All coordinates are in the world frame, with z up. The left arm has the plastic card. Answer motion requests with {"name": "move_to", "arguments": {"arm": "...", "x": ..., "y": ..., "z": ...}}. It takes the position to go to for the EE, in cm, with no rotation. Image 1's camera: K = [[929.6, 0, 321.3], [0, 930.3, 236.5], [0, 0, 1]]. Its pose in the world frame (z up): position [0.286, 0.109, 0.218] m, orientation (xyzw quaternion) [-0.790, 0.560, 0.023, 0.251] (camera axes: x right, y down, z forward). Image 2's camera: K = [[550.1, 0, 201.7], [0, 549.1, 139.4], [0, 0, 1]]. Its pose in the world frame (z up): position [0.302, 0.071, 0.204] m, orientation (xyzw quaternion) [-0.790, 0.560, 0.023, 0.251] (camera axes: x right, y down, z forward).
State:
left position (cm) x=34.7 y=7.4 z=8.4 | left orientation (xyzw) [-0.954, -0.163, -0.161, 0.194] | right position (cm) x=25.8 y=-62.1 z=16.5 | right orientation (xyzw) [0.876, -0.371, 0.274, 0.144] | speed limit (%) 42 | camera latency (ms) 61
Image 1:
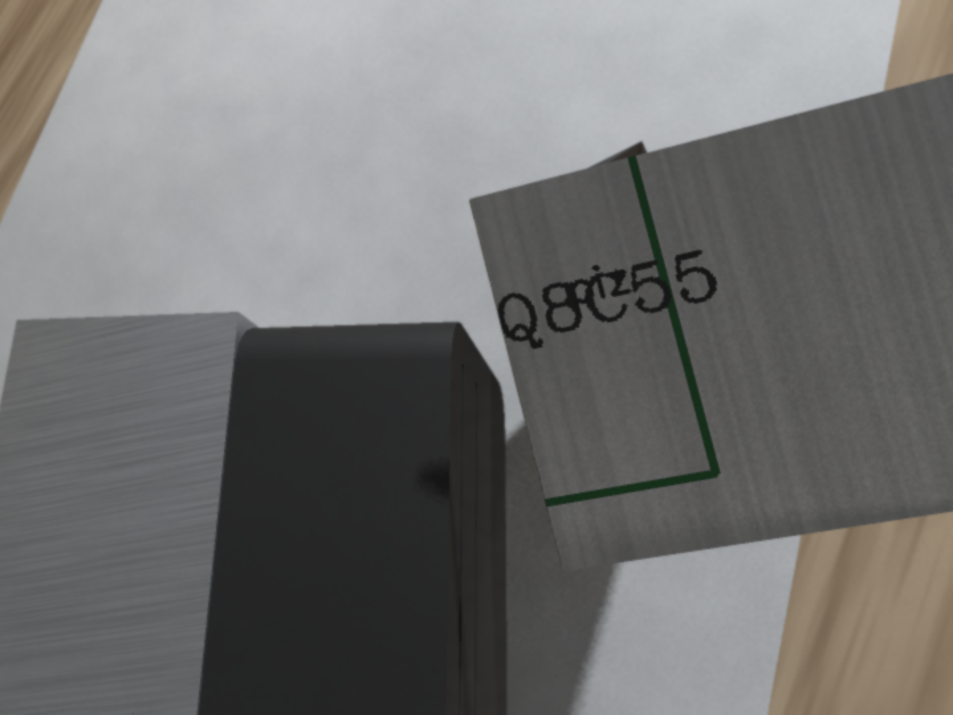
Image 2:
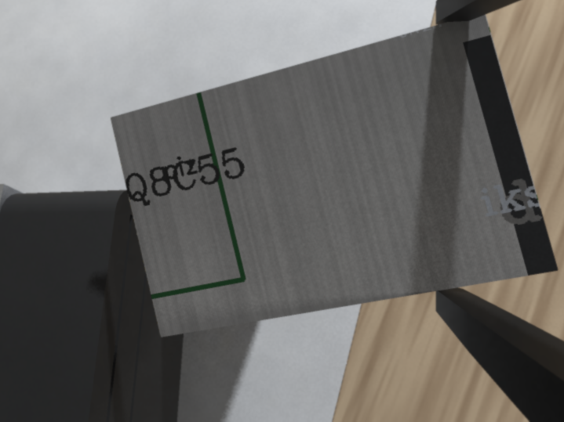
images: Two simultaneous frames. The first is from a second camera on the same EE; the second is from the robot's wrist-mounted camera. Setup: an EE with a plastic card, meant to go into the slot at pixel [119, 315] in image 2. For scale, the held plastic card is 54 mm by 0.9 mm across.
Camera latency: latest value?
61 ms
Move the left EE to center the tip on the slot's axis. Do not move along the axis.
{"name": "move_to", "arguments": {"arm": "left", "x": 32.9, "y": 6.8, "z": 6.5}}
